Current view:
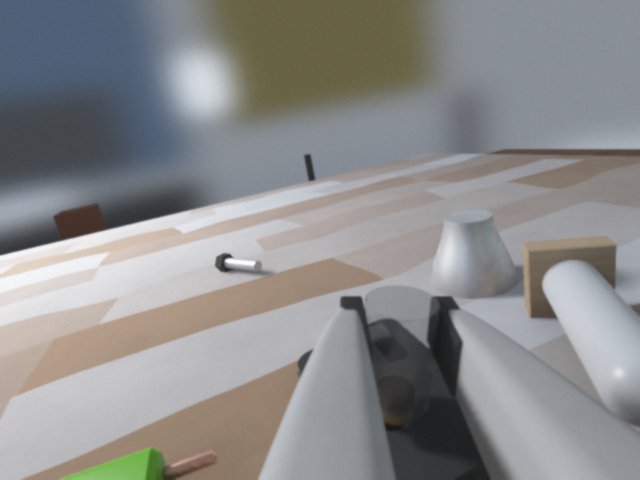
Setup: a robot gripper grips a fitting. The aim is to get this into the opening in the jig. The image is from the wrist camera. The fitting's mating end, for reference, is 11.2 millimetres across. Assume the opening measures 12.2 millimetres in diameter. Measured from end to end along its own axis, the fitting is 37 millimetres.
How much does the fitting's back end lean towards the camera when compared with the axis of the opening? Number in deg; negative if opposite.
1
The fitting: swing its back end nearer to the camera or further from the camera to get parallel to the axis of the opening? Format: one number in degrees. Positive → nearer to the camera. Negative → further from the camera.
-1
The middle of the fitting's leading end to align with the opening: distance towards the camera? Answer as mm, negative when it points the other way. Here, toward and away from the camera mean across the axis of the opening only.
-0.3
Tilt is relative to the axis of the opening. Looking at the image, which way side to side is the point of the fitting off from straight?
Left
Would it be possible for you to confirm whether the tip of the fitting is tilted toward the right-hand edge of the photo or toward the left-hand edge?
It is tilted toward the left-hand edge.
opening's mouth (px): [394, 415]
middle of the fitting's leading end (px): [393, 411]
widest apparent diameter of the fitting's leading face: 37 px
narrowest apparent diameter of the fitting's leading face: 25 px
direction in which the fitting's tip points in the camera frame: [0.00, 0.94, 0.33]
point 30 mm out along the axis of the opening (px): [369, 331]
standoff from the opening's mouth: 1.6 mm
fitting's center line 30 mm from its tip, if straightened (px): [368, 326]
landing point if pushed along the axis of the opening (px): [394, 415]
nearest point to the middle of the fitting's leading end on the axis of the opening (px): [393, 410]
